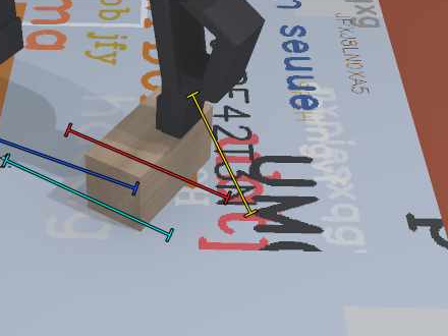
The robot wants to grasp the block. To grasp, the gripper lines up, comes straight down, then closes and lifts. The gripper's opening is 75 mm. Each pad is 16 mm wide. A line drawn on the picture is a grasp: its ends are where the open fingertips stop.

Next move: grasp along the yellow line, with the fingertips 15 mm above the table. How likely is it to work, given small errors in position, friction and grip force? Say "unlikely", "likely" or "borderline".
unlikely
